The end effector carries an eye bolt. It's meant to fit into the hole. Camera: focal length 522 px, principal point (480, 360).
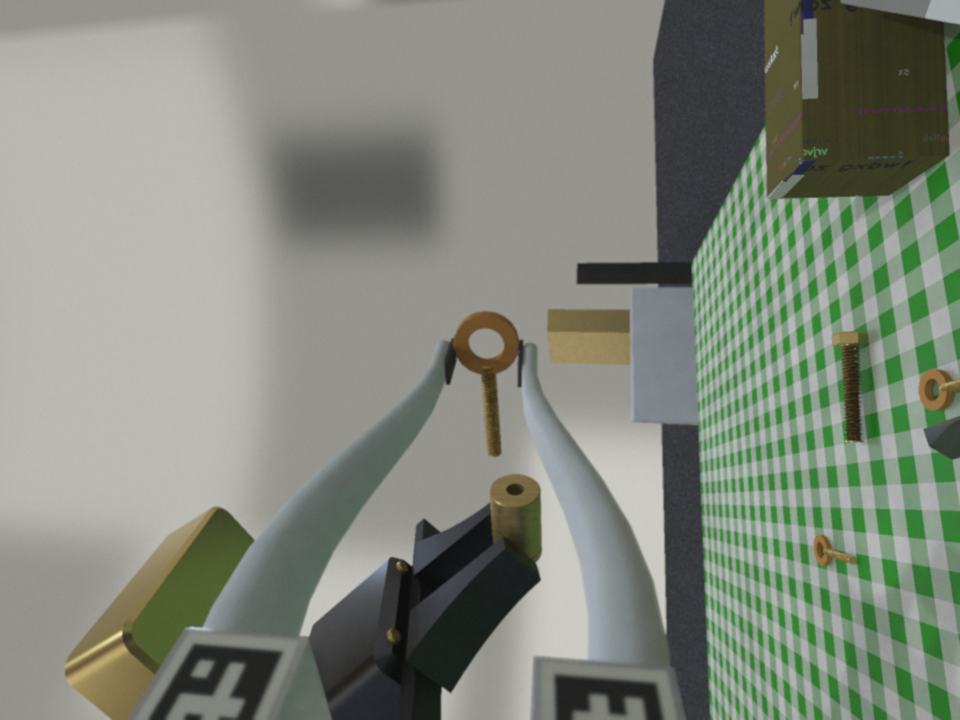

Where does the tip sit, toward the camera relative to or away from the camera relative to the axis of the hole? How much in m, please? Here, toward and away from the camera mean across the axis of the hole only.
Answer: 0.0006 m away
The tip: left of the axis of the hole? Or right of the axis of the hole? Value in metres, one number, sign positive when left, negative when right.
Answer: 0.0061
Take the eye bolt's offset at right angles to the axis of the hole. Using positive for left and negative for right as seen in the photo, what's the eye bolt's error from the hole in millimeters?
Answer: +6.1 mm
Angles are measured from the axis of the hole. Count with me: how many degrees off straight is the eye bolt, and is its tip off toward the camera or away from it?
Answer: 2 degrees, toward the camera.
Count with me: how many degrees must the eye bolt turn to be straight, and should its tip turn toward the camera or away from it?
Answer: 2 degrees, away from the camera.
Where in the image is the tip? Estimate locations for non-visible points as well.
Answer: (494, 453)
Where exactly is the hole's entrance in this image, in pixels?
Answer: (515, 489)
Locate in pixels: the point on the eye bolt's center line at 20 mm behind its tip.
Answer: (490, 399)
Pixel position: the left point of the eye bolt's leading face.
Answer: (487, 453)
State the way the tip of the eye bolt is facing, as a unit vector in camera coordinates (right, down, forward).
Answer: [0.07, 0.92, 0.39]
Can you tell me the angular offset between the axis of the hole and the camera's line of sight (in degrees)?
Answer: 50
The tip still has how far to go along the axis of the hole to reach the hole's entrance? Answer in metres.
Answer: 0.0148 m
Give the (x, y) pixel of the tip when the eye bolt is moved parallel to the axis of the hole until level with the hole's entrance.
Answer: (496, 489)
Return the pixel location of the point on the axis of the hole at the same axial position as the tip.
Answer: (513, 453)
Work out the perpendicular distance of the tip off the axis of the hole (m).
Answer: 0.0062
